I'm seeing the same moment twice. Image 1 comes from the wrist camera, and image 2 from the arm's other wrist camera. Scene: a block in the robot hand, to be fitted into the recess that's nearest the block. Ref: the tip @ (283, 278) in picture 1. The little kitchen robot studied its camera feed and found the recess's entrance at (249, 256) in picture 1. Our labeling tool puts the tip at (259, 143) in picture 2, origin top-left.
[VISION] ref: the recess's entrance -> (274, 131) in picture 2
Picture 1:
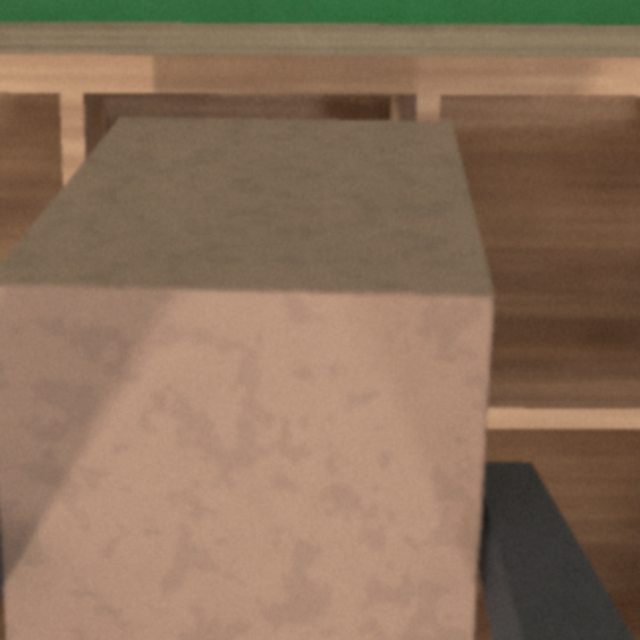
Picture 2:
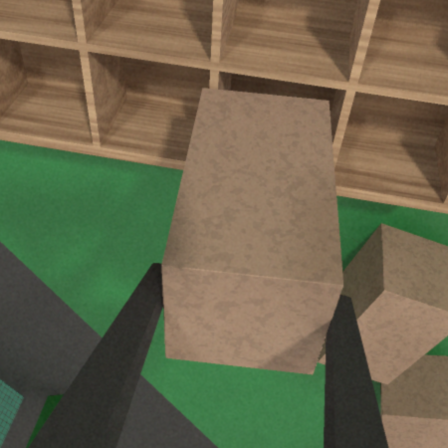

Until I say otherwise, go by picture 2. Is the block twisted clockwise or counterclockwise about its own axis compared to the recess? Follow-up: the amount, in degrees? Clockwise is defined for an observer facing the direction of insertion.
0°

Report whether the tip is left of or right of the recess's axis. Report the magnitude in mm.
4.6 mm left

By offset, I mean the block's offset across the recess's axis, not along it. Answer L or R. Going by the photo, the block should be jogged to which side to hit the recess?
R

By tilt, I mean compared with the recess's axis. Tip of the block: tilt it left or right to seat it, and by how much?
Right by 5°

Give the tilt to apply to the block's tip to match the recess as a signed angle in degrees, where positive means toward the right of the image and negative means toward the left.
+5°

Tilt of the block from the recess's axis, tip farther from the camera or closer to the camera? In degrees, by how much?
1° farther
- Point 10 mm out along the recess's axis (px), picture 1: (249, 274)
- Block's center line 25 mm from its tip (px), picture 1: (272, 336)
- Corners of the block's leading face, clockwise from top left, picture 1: (120, 116), (451, 121), (437, 431), (129, 423)
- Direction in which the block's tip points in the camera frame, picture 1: [0.08, -0.36, 0.93]
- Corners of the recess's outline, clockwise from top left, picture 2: (218, 71), (346, 90), (322, 183), (213, 165)
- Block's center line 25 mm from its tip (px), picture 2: (255, 189)
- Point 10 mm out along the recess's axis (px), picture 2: (271, 147)
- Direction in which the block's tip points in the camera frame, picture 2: [0.09, -0.68, 0.73]
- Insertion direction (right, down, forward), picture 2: [0.17, -0.68, 0.71]
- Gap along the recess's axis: 9.4 mm
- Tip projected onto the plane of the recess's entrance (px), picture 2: (262, 128)
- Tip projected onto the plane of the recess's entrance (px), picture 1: (281, 260)

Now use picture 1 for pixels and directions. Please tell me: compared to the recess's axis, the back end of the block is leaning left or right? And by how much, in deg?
5° left

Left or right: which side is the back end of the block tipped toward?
Left

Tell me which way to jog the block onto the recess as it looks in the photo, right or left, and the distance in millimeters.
Left, 4.6 millimeters
